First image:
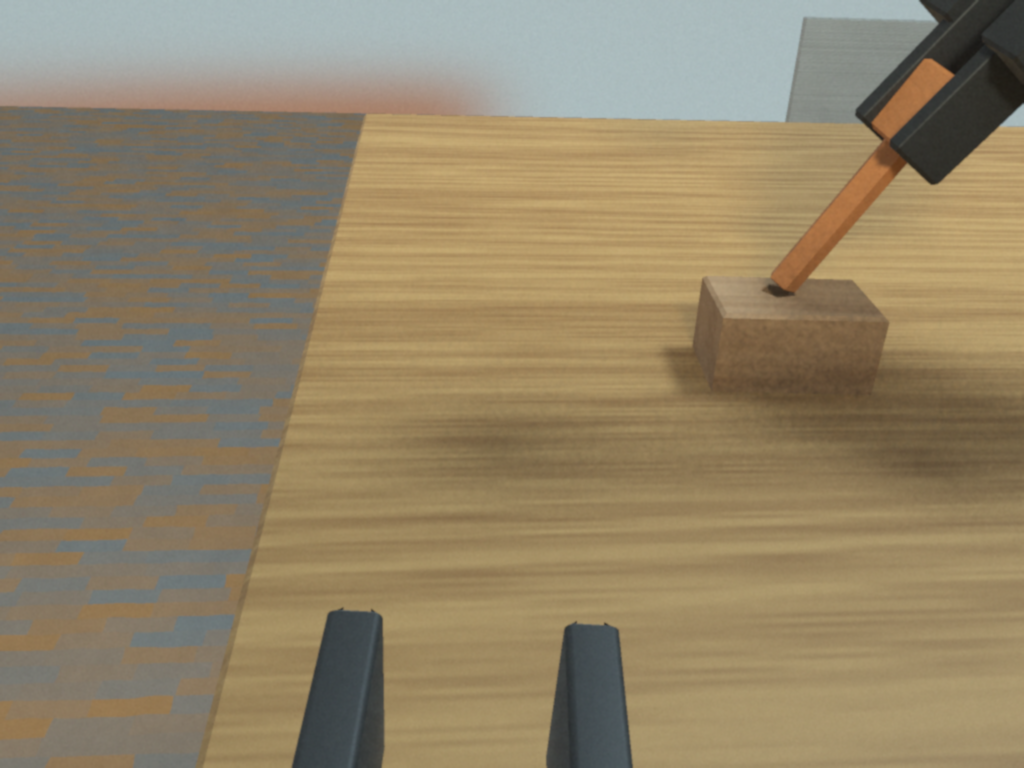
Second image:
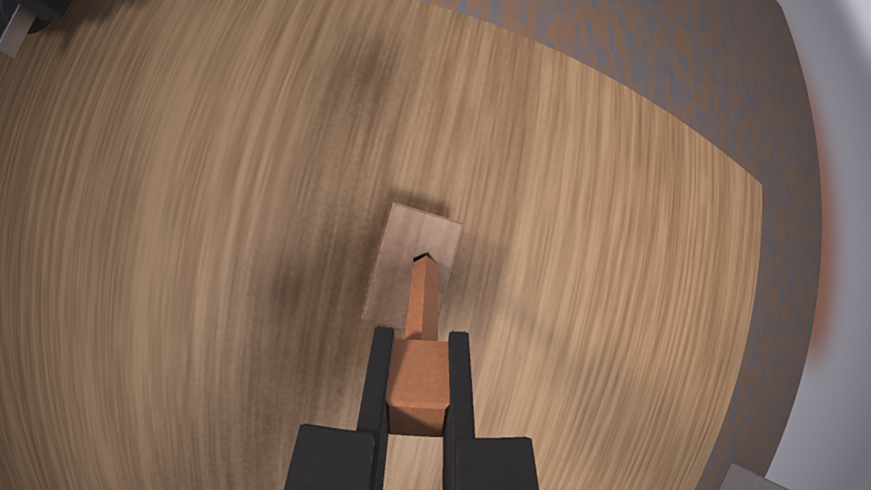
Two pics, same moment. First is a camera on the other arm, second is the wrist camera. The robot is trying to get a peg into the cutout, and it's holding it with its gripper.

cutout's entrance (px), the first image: [778, 290]
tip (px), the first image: [781, 283]
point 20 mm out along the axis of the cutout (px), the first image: [789, 232]
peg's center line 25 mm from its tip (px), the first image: [833, 222]
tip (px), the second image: [425, 266]
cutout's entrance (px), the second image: [424, 265]
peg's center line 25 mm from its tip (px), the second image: [423, 300]
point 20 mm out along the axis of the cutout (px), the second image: [434, 268]
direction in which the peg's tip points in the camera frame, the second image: [0.01, -0.44, 0.90]
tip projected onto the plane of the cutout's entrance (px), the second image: [424, 266]
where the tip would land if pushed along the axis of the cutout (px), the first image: [779, 290]
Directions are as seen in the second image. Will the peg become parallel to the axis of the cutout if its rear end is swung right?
yes
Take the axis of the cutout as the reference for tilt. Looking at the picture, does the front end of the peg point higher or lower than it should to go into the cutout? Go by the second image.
higher
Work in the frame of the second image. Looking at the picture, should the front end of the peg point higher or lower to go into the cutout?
lower
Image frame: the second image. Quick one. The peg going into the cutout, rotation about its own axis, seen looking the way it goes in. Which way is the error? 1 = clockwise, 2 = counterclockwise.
2
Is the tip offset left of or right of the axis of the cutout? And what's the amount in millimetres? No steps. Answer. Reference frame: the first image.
0 mm
